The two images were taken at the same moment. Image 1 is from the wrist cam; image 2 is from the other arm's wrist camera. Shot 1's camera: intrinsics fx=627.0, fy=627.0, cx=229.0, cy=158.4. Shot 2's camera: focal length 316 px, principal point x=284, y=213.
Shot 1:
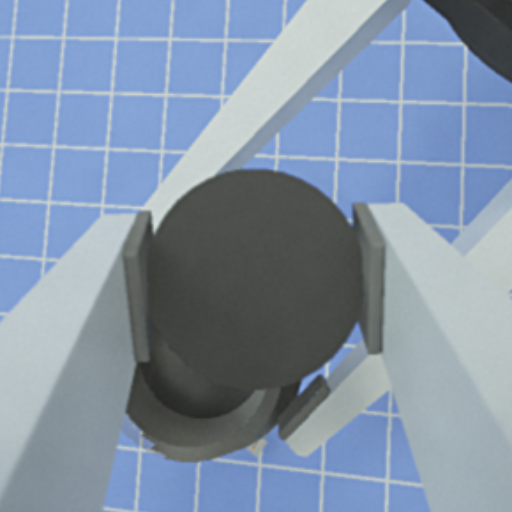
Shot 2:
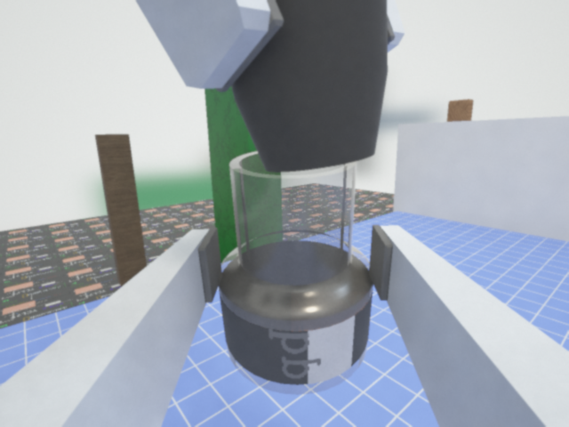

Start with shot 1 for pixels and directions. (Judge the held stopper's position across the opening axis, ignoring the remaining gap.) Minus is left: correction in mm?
-11.9 mm

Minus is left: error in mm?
11.9 mm

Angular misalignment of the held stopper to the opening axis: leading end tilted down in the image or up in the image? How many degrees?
11° up

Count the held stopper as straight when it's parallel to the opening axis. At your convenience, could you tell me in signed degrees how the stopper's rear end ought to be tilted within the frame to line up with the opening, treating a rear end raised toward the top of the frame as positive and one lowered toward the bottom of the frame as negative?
+11°

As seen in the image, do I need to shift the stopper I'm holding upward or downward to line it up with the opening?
downward

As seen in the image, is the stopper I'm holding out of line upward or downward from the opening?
upward

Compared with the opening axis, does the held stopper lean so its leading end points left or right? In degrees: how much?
0°
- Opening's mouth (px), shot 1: x=190, y=361
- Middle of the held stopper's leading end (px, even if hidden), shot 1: x=253, y=254
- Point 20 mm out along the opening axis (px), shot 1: x=177, y=374
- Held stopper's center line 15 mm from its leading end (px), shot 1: x=254, y=265
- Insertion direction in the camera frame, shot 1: [0.04, 0.22, 0.97]
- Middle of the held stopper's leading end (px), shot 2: x=318, y=160
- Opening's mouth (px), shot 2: x=292, y=160
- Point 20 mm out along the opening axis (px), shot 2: x=291, y=81
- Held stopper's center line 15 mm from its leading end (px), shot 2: x=308, y=83
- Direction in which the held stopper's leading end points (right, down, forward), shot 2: [0.16, 0.95, 0.26]
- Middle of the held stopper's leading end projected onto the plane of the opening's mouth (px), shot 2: x=318, y=184
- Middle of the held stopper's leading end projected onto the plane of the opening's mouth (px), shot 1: x=253, y=256

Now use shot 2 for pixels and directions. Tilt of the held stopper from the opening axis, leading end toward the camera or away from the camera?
Toward

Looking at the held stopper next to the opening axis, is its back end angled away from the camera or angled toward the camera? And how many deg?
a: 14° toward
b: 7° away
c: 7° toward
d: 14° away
b

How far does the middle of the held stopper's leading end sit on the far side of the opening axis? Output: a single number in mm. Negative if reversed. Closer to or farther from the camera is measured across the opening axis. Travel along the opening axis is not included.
-21.9

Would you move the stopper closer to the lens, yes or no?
No

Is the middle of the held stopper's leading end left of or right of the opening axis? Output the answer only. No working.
Right

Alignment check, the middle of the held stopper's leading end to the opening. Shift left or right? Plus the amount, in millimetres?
6.1 mm left
